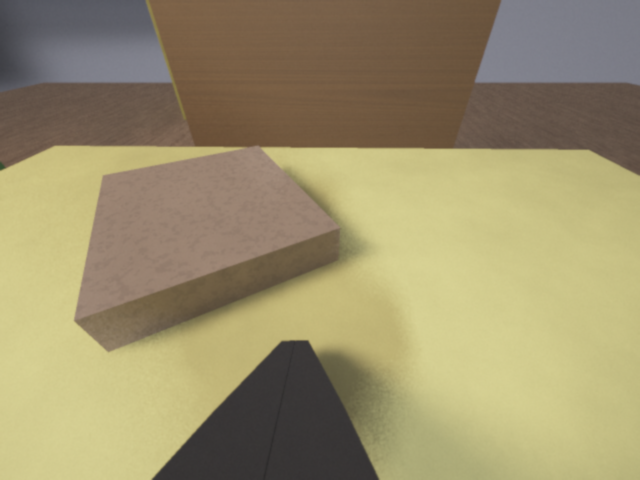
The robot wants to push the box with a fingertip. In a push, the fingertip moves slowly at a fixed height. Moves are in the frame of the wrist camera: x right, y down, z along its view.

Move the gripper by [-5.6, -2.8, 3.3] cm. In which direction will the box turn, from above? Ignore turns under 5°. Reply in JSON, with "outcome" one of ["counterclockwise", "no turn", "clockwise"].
{"outcome": "clockwise"}
